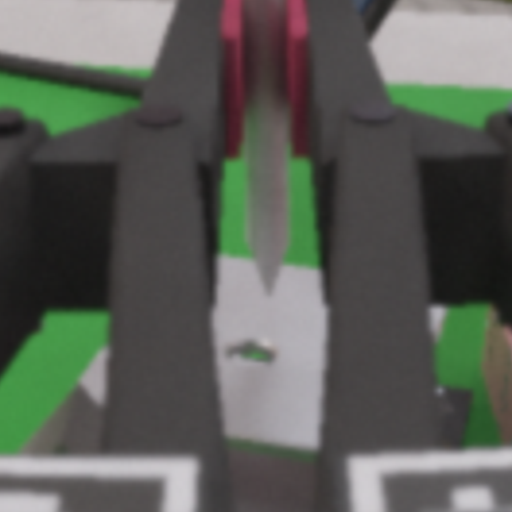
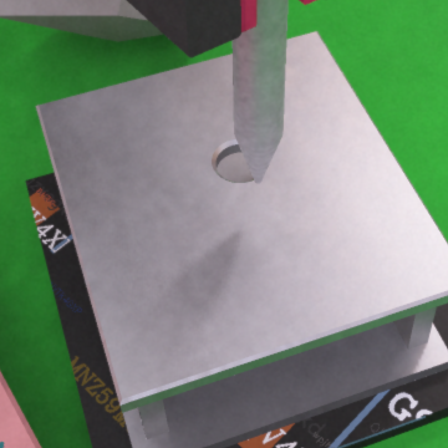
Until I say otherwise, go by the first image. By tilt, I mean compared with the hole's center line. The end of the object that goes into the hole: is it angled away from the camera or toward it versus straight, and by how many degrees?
Away from the camera, 2.0°
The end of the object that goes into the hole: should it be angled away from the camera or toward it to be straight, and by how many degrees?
Toward the camera, 2.0°
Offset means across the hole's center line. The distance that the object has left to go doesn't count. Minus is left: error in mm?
2.2 mm
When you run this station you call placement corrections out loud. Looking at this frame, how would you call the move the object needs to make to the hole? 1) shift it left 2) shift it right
1
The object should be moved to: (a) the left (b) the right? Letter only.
a
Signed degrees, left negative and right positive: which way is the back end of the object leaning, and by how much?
-2.9°
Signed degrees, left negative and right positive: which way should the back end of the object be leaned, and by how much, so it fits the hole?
+2.9°
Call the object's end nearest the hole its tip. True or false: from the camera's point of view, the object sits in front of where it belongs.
False
